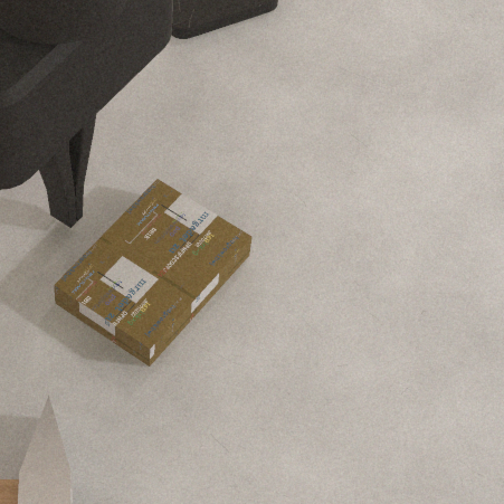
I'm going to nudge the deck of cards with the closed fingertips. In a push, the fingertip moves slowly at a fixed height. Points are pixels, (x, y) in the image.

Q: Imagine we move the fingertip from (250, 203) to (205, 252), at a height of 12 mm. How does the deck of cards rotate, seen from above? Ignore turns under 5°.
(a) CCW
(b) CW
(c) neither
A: b
